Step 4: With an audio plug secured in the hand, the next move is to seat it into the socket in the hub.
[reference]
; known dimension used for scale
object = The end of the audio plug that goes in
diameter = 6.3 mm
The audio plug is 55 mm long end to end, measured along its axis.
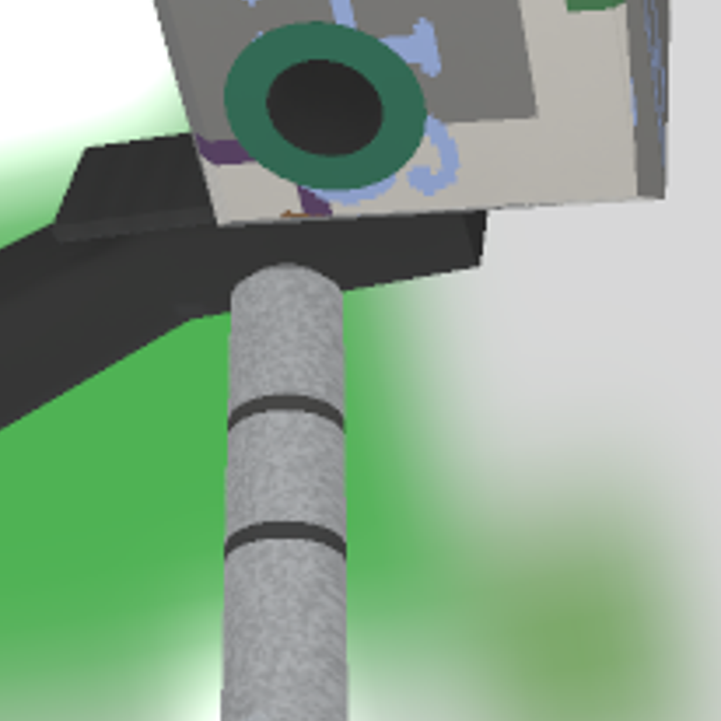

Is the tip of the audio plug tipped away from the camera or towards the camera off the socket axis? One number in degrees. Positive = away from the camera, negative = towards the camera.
-13
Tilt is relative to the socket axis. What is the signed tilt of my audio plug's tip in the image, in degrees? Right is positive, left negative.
-12°
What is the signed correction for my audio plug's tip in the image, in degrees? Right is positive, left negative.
12°
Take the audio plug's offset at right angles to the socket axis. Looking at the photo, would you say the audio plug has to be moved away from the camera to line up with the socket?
No
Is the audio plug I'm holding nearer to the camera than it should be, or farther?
It's farther than it should be.
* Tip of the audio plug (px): (287, 286)
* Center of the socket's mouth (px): (324, 108)
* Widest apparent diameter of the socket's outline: 118 px
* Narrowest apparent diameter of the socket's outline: 95 px
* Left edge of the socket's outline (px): (267, 92)
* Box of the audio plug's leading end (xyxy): [248, 264, 326, 308]
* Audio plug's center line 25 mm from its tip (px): (284, 699)
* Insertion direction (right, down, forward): [0.16, -0.65, 0.74]
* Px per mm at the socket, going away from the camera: 13.6
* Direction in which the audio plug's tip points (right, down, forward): [0.00, -0.83, 0.55]
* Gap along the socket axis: 11 mm
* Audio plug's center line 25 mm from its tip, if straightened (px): (195, 625)
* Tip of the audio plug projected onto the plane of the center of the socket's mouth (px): (318, 173)
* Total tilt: 18°
